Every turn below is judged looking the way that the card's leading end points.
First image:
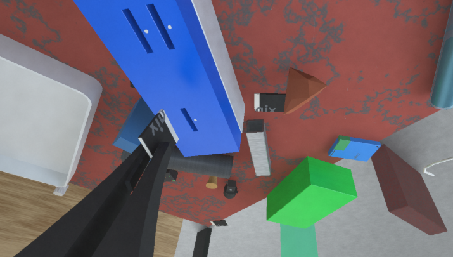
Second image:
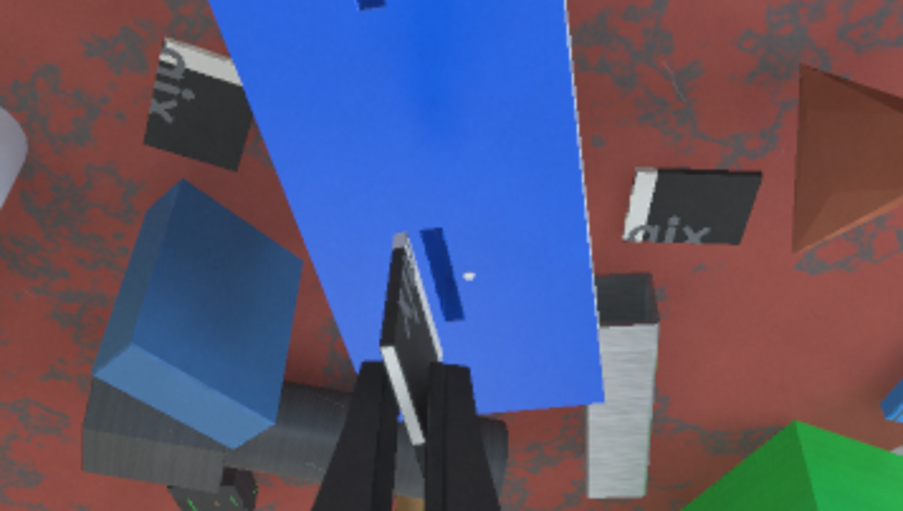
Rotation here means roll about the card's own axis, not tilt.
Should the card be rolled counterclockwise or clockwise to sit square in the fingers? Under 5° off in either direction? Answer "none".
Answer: Clockwise
